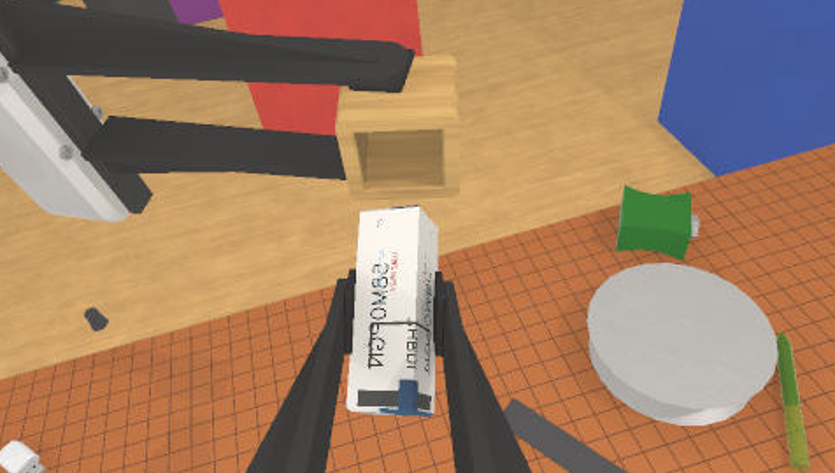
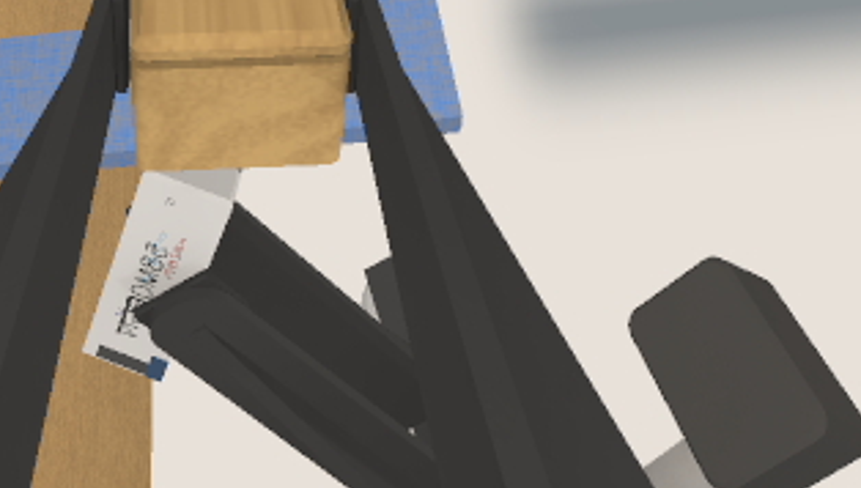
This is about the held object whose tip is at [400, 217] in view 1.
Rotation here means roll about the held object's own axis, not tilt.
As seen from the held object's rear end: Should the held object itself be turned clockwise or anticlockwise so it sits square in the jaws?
clockwise
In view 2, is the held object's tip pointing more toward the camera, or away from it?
toward
